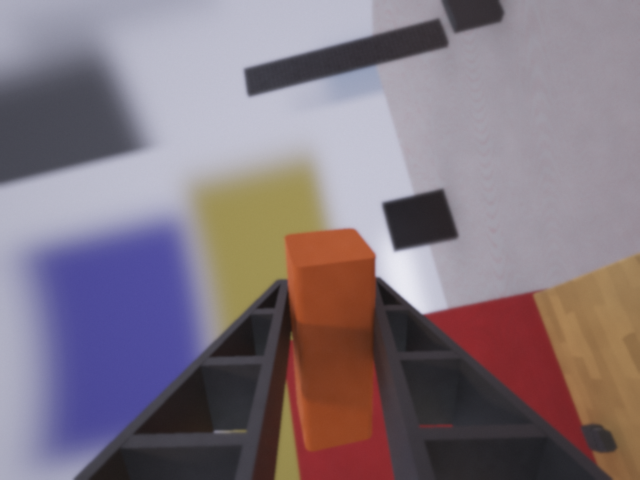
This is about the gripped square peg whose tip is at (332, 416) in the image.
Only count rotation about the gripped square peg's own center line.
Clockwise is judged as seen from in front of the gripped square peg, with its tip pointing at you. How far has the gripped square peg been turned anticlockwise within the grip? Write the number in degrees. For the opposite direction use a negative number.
-12
